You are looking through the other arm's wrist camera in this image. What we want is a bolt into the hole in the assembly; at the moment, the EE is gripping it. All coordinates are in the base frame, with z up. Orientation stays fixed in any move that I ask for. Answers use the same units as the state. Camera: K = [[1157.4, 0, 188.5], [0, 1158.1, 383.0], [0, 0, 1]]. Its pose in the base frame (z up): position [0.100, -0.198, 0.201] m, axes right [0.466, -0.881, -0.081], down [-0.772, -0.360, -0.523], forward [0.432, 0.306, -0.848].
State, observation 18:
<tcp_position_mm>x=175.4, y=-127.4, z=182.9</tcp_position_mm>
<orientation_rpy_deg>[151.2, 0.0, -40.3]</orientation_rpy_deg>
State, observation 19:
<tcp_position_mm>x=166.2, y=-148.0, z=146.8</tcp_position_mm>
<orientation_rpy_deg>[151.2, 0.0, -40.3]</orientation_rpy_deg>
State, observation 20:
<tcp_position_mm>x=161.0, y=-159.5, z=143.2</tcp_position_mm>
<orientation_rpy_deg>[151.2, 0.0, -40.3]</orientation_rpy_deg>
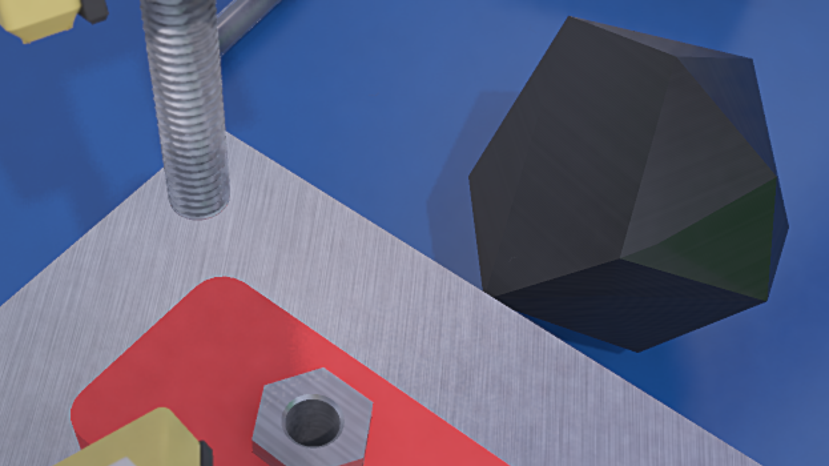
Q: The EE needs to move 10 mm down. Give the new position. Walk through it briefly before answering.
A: Now at x=161.0, y=-159.5, z=143.2
Move by x=0.0, y=0.0, z=-10.0
x: 161.0 + 0.0 = 161.0
y: -159.5 + 0.0 = -159.5
z: 143.2 - 10.0 = 133.2
Answer: x=161.0, y=-159.5, z=133.2
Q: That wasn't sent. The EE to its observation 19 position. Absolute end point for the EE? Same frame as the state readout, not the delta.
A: x=166.2, y=-148.0, z=146.8
